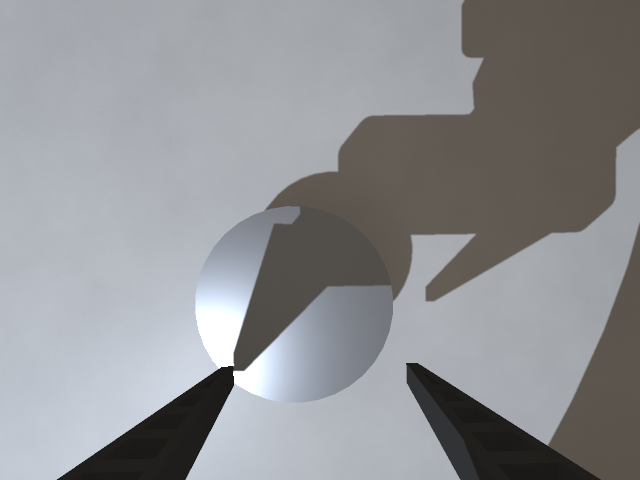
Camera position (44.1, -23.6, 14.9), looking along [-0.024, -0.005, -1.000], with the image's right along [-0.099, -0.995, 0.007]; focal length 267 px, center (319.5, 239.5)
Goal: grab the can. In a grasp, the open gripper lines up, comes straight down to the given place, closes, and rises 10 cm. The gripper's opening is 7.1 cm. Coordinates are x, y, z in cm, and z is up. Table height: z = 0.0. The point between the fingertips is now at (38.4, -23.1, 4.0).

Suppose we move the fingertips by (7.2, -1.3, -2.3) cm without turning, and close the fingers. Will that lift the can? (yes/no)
no
